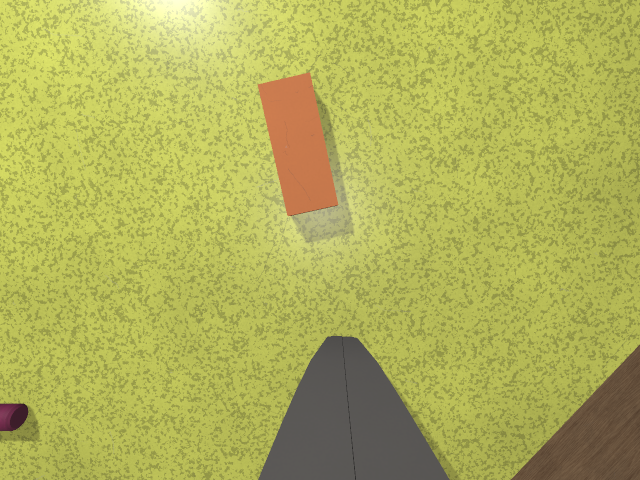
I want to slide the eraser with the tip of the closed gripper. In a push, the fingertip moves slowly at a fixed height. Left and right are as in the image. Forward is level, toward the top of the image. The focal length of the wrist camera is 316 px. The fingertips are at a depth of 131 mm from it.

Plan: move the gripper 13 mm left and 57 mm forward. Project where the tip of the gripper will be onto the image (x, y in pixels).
[311, 201]

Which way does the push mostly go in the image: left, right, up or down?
up

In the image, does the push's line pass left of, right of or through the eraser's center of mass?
Through it

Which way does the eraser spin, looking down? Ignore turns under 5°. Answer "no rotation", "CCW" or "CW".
no rotation

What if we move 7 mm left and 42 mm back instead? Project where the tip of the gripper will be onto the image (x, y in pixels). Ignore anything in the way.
[325, 435]

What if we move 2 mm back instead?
[341, 345]

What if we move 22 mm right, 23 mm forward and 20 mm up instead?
[409, 299]
